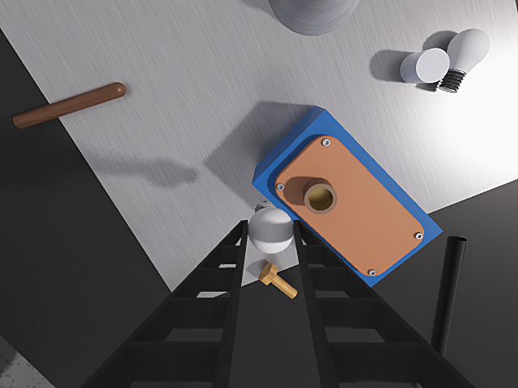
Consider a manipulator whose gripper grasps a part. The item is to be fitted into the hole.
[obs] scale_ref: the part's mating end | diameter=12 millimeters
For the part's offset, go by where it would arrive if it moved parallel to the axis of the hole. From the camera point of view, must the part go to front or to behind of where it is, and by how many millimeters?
To front, 1 mm

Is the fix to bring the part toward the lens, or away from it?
Toward the lens, 1 mm.

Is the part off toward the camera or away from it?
away

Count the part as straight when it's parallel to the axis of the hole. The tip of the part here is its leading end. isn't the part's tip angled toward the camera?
yes

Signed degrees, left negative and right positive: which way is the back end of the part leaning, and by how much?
+8°

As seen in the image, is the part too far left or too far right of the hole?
Too far left

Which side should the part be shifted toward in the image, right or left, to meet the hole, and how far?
Right, 31 mm
